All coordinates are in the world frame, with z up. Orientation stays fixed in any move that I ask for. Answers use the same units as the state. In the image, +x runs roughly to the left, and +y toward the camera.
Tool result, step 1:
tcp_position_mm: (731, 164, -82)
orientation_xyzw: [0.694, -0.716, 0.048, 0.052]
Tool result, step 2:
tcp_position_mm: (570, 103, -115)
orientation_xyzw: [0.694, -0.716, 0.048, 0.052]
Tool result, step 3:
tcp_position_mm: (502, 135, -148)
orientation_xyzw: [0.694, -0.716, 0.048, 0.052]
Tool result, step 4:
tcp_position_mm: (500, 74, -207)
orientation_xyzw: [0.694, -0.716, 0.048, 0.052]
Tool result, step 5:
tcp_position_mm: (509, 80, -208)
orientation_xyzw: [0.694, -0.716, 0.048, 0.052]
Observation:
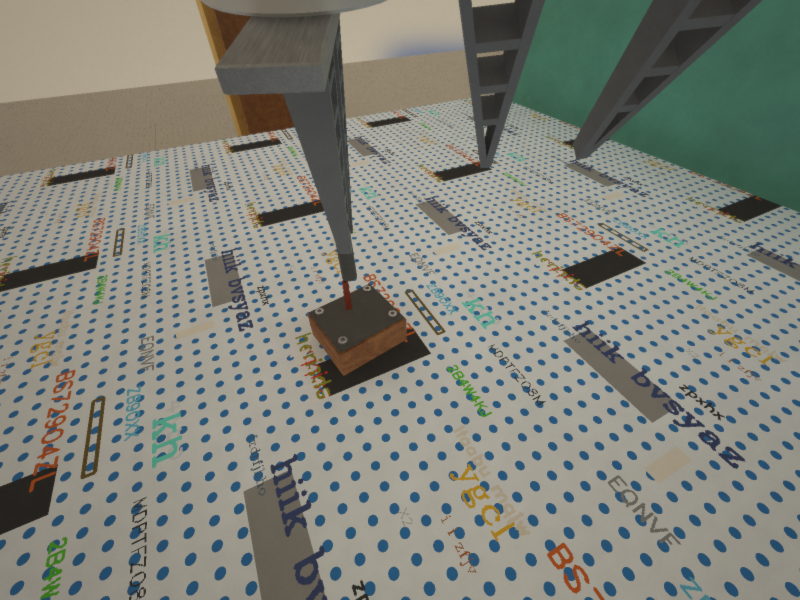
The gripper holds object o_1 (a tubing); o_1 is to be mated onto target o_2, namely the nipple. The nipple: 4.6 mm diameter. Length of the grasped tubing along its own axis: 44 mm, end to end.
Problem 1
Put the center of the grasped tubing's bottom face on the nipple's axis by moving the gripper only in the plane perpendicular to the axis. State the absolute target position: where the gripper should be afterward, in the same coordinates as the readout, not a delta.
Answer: (512, 80, -208)
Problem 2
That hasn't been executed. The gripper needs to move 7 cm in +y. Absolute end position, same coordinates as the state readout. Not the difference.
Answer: (509, 150, -208)
